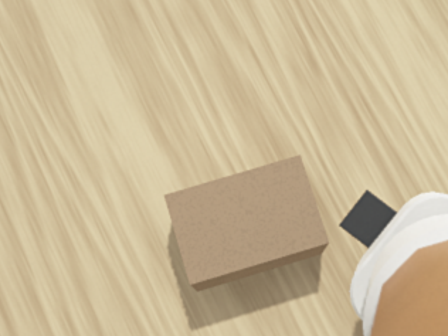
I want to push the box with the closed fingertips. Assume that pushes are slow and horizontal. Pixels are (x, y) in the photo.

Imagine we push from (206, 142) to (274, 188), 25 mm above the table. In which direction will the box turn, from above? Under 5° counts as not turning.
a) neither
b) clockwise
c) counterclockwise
b
